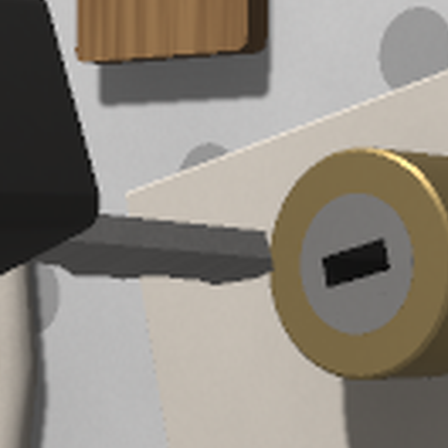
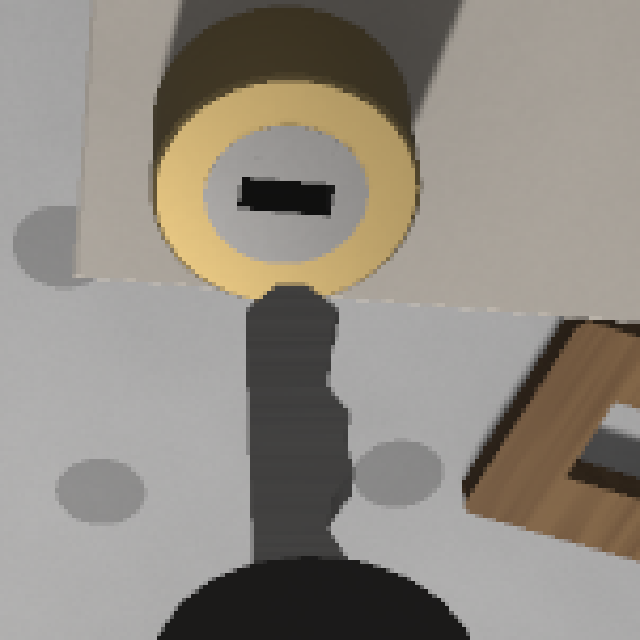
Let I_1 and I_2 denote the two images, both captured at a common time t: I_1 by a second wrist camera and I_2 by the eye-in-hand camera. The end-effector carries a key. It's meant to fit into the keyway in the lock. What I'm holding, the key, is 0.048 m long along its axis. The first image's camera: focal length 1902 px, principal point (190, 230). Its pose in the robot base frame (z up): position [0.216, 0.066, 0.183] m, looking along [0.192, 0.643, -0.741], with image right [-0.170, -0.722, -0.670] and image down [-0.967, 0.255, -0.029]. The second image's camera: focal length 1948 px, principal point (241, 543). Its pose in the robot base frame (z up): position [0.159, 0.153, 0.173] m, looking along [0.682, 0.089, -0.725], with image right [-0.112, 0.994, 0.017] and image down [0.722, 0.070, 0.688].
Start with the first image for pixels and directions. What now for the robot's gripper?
Tilt the key's rear end 2 degrees down in the image, pivoting on its tip. Twist it 6 degrees clockwise, as seen from its rear end. Then push it straight in.
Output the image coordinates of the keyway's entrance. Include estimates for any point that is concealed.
(355, 263)
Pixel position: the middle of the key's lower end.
(262, 260)
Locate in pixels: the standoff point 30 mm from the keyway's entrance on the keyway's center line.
(128, 257)
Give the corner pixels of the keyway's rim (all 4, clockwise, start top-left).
(321, 257), (384, 237), (390, 269), (327, 288)
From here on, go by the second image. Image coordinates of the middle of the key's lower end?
(291, 296)
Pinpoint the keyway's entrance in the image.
(286, 196)
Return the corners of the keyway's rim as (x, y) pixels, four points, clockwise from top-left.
(241, 176), (335, 184), (329, 215), (237, 208)
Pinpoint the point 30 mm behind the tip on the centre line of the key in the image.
(309, 593)
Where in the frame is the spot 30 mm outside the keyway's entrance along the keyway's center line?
(301, 442)
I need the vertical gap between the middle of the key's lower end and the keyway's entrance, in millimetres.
13 mm
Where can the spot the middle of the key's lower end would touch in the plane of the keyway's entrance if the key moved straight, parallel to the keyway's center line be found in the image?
(285, 196)
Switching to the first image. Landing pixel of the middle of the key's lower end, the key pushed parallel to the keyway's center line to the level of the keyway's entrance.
(356, 263)
